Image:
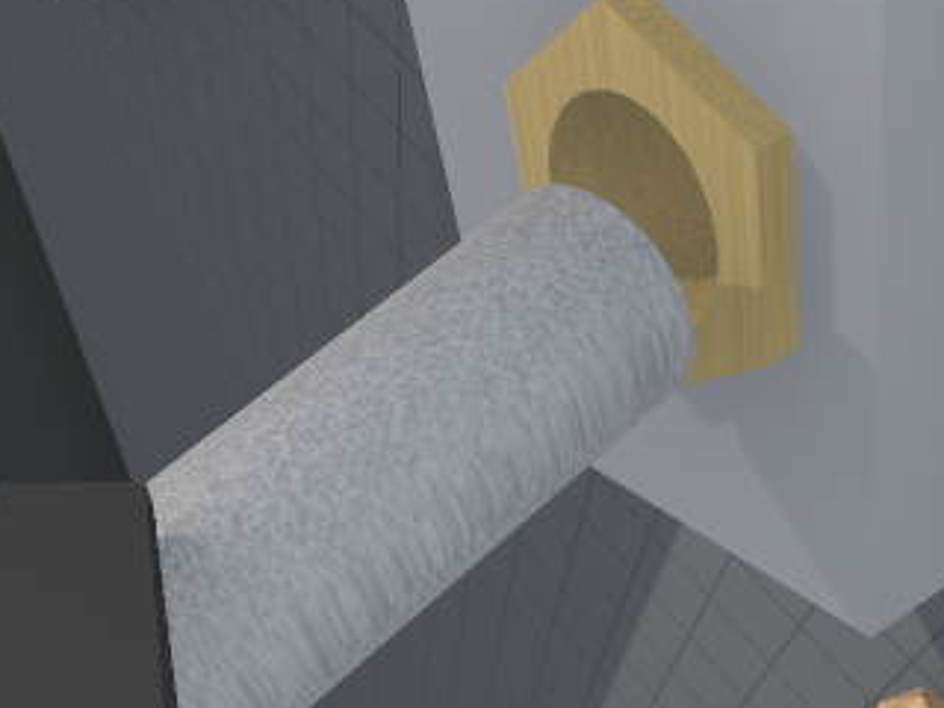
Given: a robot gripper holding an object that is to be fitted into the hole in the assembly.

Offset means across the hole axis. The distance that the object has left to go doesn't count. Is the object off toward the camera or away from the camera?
toward the camera

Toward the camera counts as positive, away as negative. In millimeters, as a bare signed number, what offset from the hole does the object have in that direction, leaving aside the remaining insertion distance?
2.2

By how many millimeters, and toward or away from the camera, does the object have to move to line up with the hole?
2.2 mm away from the camera.

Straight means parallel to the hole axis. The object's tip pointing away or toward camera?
away

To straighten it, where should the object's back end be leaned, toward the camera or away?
It should be leaned away from the camera.

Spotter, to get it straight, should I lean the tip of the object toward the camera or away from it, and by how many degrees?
Toward the camera, 5°

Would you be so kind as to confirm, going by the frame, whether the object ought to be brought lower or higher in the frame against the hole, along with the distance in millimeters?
Higher, 5.2 mm

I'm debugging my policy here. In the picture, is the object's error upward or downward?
Downward

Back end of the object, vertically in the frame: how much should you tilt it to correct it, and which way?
8°, up

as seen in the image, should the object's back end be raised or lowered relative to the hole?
it should be raised.

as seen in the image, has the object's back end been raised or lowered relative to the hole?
it's been lowered.
